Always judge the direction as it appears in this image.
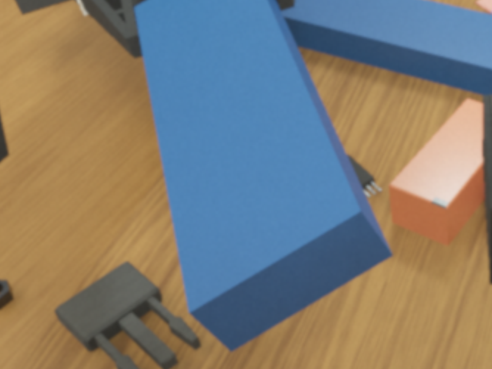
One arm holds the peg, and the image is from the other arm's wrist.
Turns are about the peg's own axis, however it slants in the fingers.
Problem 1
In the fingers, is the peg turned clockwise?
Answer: no
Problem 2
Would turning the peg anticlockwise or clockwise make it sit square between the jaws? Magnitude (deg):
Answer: 14.1° clockwise
